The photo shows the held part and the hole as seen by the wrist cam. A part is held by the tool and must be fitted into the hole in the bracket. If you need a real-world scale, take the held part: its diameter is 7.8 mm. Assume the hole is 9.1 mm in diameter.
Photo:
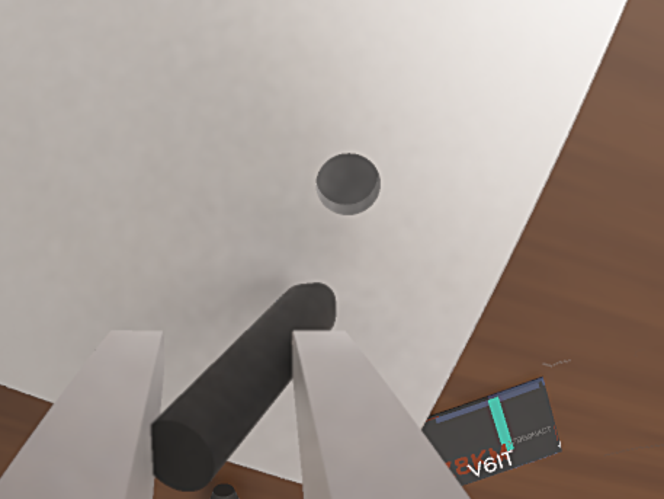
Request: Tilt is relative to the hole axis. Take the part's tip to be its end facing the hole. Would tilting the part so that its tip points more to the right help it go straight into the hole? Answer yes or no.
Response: no
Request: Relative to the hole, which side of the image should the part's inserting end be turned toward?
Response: Left
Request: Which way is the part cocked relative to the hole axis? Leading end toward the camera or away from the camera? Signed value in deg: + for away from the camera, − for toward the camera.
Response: 5
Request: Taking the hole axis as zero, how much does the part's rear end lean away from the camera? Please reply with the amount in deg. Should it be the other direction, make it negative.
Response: -5
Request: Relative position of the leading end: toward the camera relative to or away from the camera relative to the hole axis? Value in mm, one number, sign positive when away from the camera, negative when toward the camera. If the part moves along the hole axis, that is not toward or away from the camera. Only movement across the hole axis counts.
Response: 13.0
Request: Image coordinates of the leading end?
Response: [318, 299]
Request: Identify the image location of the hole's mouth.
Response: [348, 184]
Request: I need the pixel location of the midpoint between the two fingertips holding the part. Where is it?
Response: [228, 346]
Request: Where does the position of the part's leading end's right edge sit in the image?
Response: [335, 299]
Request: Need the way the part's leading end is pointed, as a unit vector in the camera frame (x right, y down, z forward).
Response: [0.37, -0.34, 0.86]
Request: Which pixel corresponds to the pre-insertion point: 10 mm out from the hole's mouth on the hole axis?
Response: [352, 207]
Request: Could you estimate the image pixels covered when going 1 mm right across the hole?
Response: 7.2
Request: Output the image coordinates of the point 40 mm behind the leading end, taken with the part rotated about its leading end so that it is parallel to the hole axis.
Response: [327, 480]
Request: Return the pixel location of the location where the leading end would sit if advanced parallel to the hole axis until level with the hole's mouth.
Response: [317, 275]
